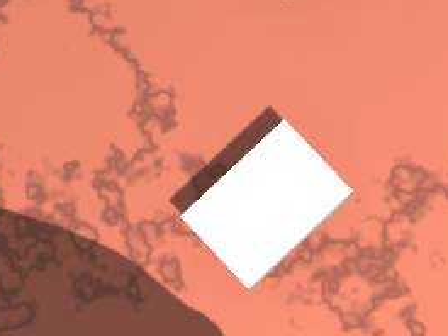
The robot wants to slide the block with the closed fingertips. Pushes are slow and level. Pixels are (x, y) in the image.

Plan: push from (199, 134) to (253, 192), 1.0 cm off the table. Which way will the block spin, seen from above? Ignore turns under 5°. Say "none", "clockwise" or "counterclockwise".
none
